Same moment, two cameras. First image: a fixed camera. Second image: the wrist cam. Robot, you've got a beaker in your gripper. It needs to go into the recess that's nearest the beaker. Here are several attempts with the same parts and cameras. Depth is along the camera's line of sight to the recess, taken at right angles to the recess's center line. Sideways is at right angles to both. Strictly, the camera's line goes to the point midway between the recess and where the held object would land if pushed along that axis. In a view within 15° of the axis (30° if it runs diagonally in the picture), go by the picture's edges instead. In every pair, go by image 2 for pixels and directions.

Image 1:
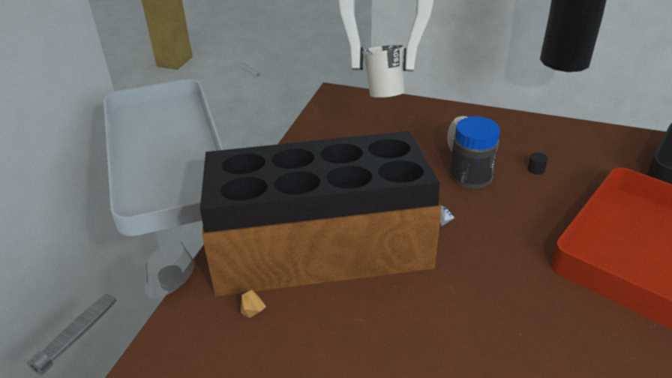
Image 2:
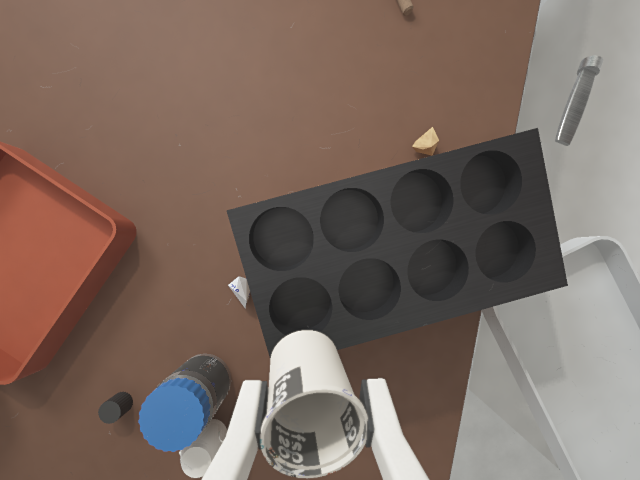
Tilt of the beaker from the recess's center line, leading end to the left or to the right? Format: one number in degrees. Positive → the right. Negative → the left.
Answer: -6
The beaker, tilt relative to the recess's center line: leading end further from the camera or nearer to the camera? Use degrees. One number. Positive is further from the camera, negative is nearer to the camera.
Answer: -10
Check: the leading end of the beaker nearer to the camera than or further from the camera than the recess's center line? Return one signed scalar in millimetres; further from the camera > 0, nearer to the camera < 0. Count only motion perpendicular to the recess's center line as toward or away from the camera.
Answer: +7.7

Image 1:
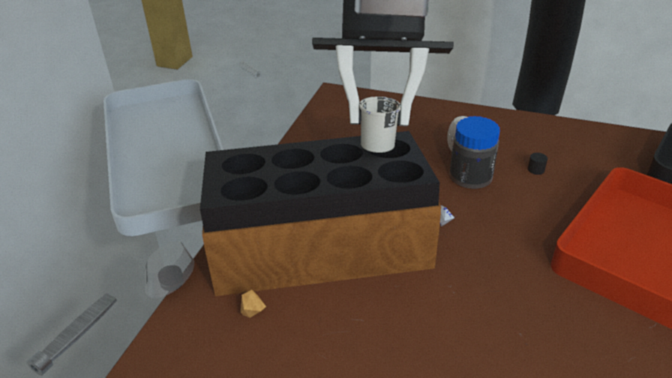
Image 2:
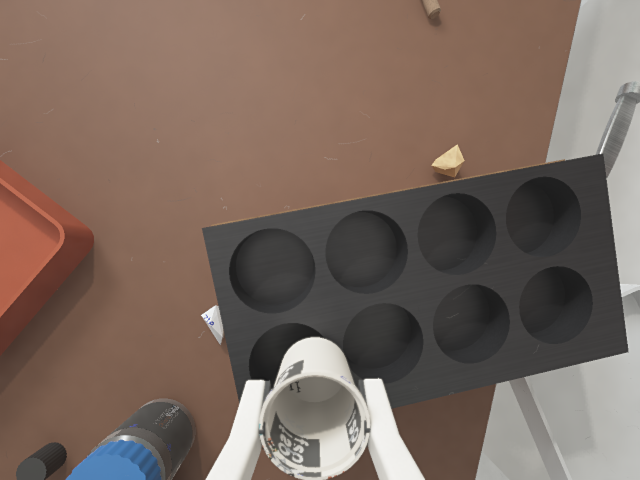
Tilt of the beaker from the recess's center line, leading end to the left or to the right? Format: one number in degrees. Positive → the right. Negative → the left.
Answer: +4
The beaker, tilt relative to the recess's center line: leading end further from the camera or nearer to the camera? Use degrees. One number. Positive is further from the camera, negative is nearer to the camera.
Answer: +1
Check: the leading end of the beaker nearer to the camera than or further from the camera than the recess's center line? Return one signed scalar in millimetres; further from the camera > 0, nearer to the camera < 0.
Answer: +2.1

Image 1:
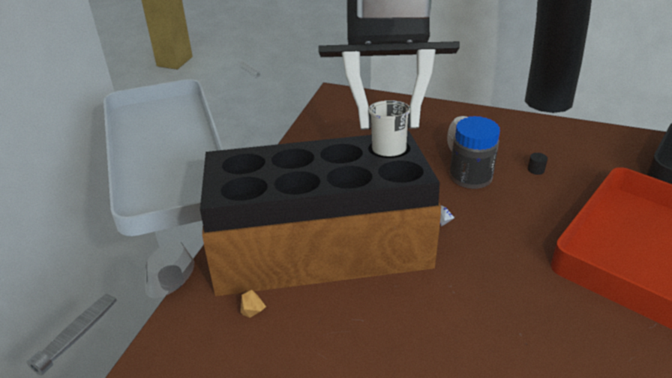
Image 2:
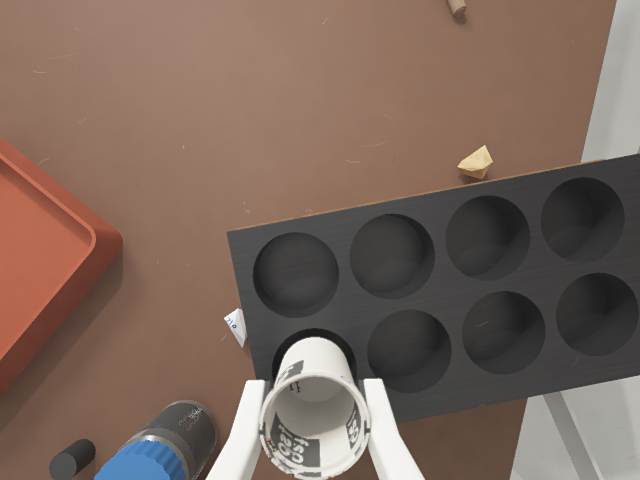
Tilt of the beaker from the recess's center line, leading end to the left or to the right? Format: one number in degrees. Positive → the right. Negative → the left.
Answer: 0
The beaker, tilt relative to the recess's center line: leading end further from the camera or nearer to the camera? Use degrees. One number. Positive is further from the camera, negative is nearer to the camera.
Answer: 0
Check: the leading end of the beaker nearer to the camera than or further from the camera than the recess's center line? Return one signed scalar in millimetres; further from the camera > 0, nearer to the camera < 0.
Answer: 0.0

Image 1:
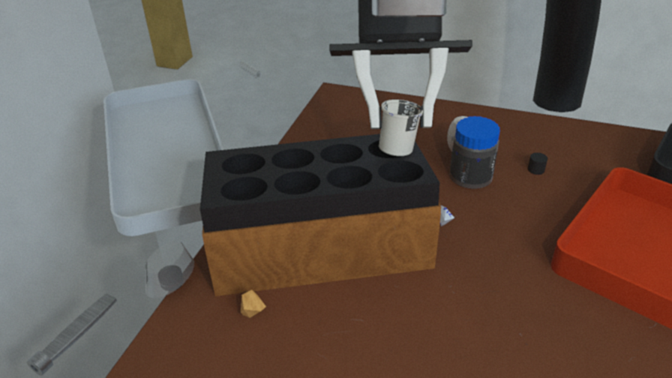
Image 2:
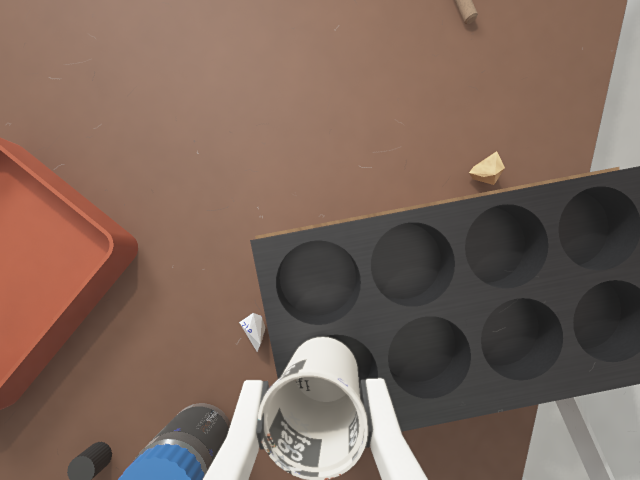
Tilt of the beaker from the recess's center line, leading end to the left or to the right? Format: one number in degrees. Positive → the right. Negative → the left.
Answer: +8
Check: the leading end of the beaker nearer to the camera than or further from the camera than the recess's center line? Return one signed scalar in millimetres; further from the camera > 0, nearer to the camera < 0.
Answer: -4.4

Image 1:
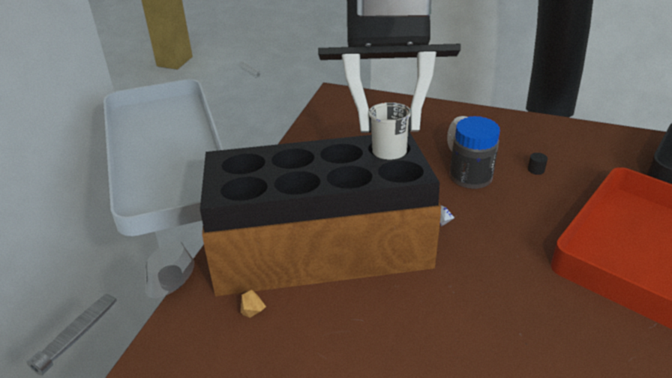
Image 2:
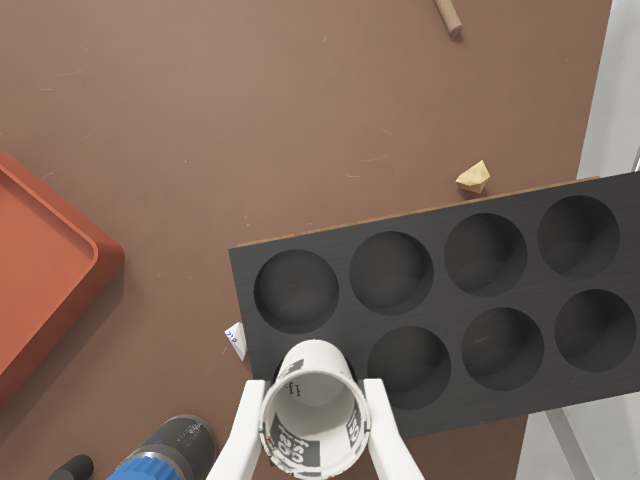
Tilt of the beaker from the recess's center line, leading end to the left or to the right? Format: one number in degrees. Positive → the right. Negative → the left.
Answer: 0
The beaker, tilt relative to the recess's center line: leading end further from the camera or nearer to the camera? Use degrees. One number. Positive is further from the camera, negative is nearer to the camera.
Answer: +2
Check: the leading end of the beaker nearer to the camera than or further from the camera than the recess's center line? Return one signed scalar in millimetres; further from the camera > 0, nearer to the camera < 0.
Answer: -6.2

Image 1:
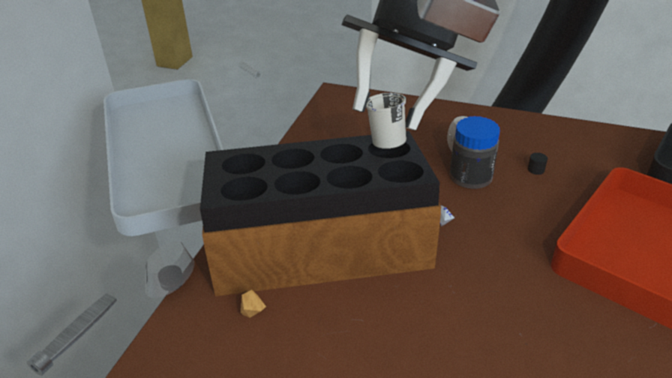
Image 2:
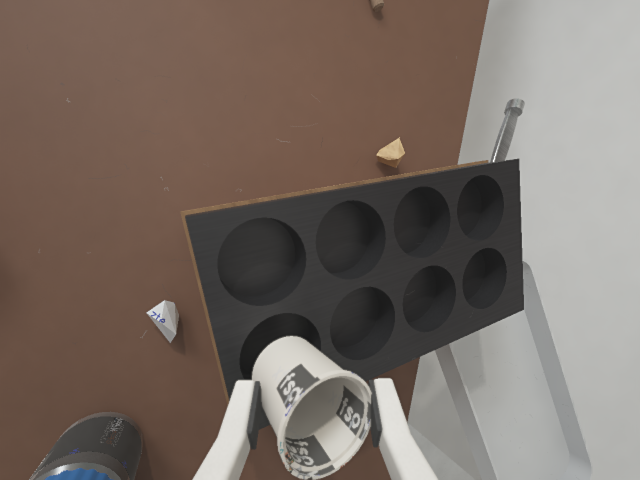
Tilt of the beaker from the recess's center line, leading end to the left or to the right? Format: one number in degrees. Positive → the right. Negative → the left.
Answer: -5
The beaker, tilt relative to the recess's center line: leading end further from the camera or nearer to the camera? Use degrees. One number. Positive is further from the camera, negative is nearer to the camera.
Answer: -3
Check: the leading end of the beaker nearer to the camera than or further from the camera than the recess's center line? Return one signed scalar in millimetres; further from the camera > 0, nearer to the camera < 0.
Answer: +3.7
